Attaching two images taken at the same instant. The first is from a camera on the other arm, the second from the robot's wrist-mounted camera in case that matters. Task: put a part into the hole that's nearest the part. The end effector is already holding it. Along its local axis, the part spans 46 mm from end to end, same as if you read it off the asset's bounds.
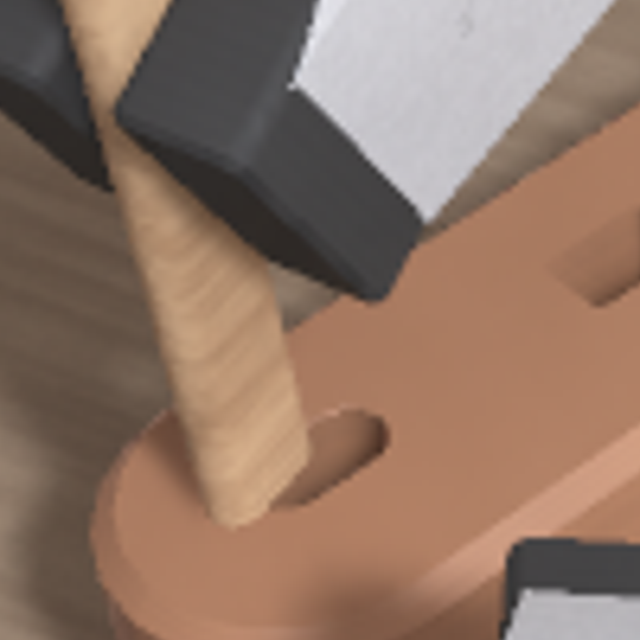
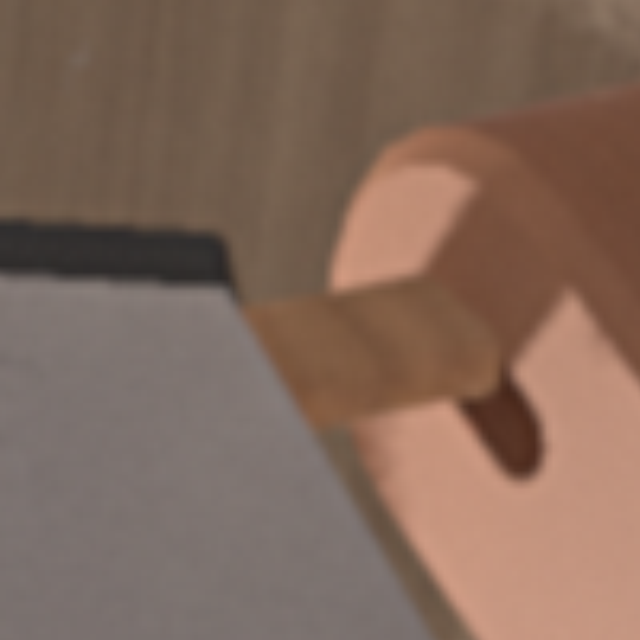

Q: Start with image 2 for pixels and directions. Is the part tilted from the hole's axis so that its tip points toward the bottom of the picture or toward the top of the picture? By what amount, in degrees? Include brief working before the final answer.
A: Tip at (452, 332)
10 mm back along its center line: (268, 371)
If it were straight, that would be at (270, 377)
The difference has a component of 6.4 px toward the top of the picture
At about 22.61 px/mm, that's 6.4 / 22.61 = 0.3 mm
Its rear end leans asin(0.3 / 10) = 2° that way, so its tip points toward the bottom of the picture
=> down, 2 deg

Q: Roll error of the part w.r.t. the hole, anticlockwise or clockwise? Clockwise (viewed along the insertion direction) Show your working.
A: Across its tip, its midline runs from (445, 363) to (459, 301)
Matched to the hole, that would run from (439, 357) to (465, 307)
So it's rolled about 16° anticlockwise
=> anticlockwise
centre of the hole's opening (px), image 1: (318, 457)
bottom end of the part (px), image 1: (257, 477)
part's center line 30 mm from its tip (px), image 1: (147, 51)
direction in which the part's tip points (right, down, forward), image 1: [0.09, 0.62, 0.78]
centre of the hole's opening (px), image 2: (488, 399)
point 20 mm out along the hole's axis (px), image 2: (114, 496)
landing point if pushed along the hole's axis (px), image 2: (456, 331)
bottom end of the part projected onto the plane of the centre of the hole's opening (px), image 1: (258, 480)
